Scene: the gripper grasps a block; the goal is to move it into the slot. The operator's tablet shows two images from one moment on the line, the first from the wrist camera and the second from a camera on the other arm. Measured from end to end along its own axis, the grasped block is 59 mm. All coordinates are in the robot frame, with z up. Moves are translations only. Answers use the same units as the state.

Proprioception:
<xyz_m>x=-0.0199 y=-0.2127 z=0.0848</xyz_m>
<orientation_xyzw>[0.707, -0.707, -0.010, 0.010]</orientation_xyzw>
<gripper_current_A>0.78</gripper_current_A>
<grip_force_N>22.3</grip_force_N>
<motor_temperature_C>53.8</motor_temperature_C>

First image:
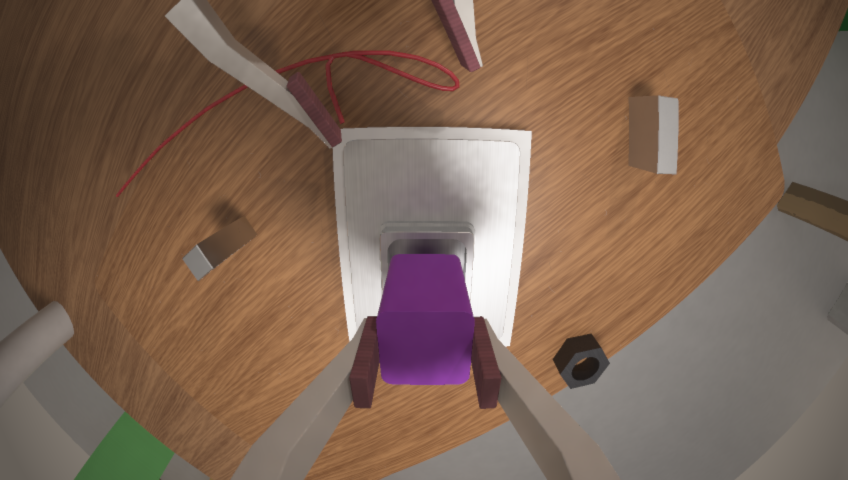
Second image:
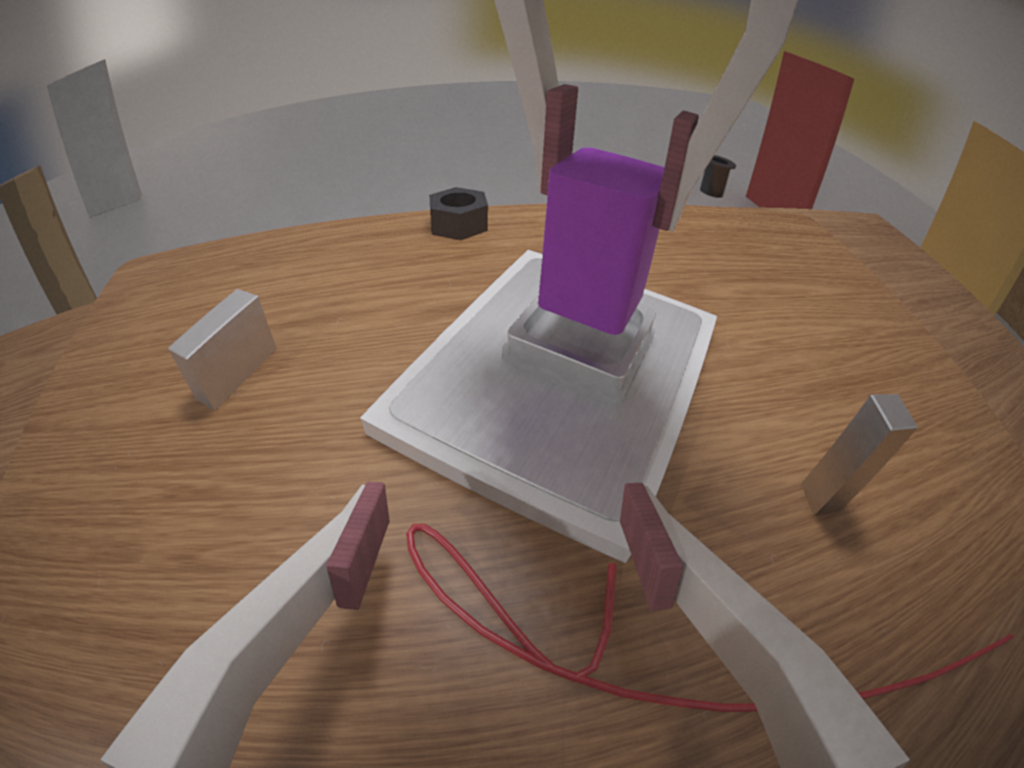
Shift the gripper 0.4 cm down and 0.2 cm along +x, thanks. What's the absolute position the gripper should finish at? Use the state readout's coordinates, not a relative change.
x=-0.0179 y=-0.2127 z=0.0808
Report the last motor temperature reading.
53.8 C
